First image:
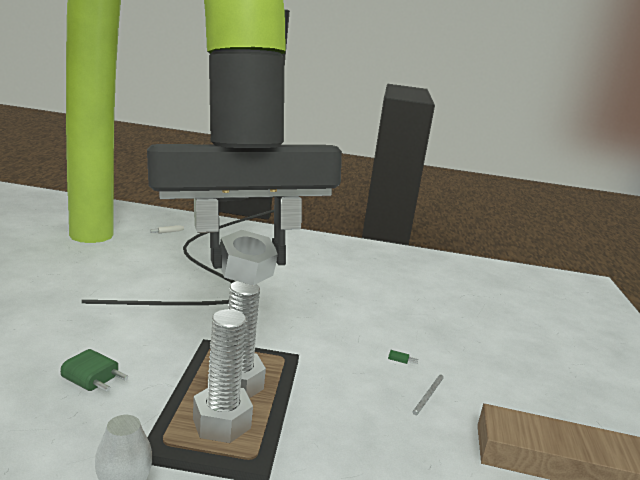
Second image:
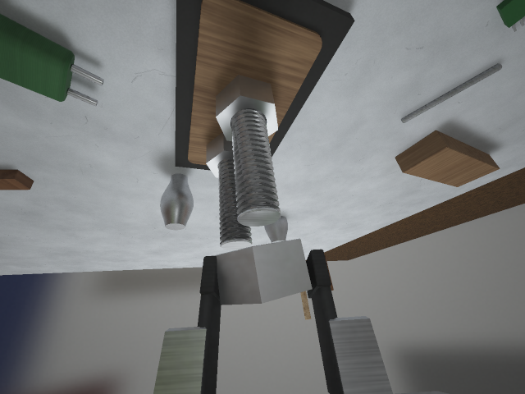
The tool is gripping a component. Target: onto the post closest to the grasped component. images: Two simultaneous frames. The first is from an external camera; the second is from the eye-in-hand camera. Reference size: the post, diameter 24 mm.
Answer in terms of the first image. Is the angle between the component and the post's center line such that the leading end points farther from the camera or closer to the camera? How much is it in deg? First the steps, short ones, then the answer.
If it were straight, the component would be seen about 66° from end-on
It's seen about 56° from end-on
Its back end leans 66 - 56 = 10° closer to the camera, so its leading end points farther from the camera
=> Farther, 10 degrees
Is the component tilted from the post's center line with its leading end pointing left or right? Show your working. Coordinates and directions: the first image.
Leading end at (245, 267)
20 mm back along its center line: (249, 246)
If it were straight, that would be at (247, 243)
The difference has a component of 2.9 px right
At about 1.35 px/mm, that's 2.9 / 1.35 = 2.1 mm
Its back end leans asin(2.1 / 20) = 6° that way, so its leading end points left
=> Left
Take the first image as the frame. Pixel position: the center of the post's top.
(245, 286)
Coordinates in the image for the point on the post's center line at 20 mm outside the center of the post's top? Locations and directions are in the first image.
(247, 263)
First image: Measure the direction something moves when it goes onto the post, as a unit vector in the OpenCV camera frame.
[-0.11, 0.92, 0.36]
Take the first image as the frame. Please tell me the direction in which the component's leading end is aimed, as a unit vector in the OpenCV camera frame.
[-0.23, 0.83, 0.51]
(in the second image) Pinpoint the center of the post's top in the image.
(259, 219)
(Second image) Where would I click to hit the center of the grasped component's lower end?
(260, 247)
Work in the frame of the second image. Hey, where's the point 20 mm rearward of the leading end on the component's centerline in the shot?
(268, 291)
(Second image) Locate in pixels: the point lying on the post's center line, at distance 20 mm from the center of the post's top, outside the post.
(263, 257)
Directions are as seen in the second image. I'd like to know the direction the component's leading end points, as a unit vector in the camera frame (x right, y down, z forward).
[-0.18, -0.94, 0.28]
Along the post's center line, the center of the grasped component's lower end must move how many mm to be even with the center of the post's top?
15.2 mm
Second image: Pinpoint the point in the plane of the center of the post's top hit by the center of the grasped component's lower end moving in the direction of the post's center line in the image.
(257, 218)
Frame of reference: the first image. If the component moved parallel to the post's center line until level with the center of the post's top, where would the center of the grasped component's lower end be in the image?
(243, 286)
